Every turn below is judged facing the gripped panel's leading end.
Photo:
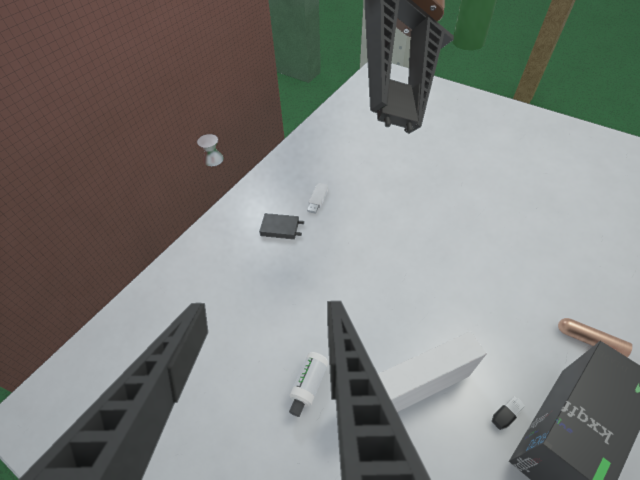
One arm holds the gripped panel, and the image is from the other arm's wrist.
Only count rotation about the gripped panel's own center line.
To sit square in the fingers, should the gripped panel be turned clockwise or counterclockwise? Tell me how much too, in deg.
17° clockwise
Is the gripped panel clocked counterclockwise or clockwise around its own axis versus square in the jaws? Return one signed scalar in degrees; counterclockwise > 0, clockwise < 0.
17
